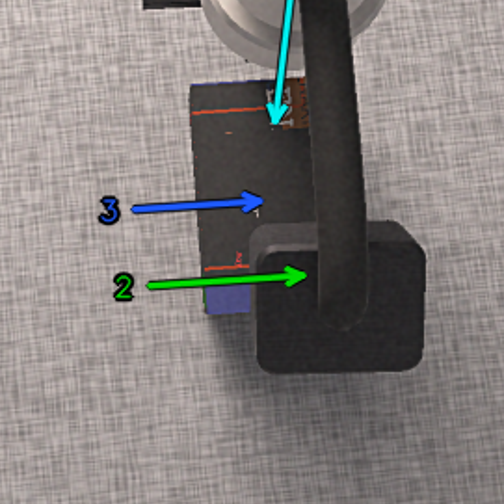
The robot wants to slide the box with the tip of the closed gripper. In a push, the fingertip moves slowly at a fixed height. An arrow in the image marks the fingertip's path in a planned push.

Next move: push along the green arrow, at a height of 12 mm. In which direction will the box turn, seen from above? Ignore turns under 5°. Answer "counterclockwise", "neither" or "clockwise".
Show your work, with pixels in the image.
The push goes from [150, 285] to [302, 275].
In the image, it goes mostly right.
The center of mass is at [271, 195].
The push's line passes below the center of mass.
Pushing right, below the center of mass, turns it counterclockwise.
Answer: counterclockwise
